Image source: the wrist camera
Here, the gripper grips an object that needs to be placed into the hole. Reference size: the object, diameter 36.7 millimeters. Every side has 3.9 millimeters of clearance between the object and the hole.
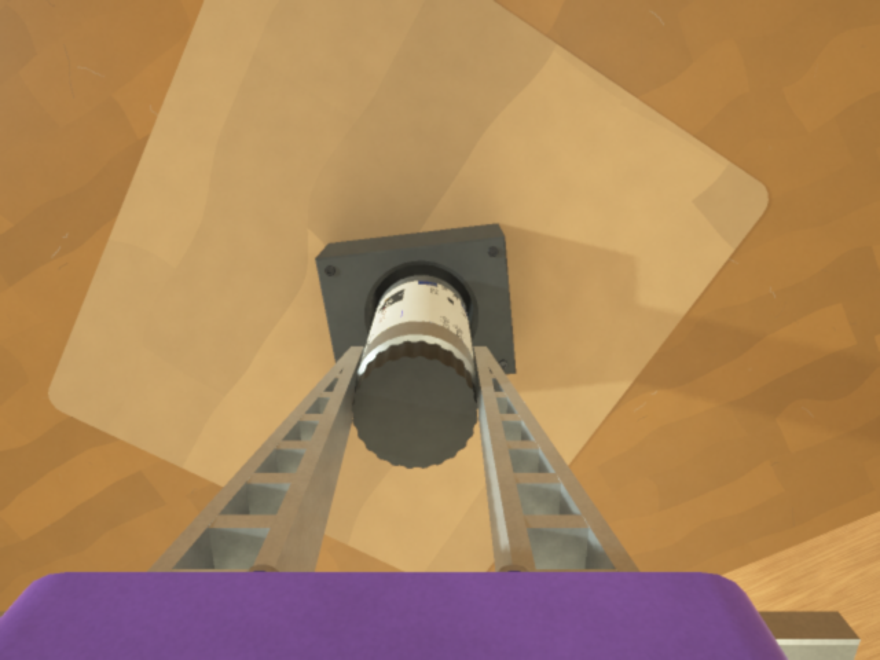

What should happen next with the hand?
It's lined up and straight, so guide it straight in.

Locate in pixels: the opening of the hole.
x=421, y=316

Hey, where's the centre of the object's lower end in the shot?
x=421, y=317

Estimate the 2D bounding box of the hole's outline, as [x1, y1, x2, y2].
[368, 265, 474, 365]

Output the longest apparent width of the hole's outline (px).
105 px

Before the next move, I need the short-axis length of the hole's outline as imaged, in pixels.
99 px

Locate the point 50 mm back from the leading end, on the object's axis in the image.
x=418, y=366

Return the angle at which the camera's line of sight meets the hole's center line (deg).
18.9°

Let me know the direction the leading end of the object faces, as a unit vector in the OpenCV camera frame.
[-0.01, -0.34, 0.94]

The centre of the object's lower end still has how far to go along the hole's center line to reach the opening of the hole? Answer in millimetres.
7.3 mm

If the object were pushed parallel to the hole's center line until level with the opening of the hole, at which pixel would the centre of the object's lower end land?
x=422, y=312

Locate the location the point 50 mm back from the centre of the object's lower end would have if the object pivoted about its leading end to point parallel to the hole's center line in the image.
x=417, y=366

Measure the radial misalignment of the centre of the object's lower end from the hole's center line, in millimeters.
2.2 mm
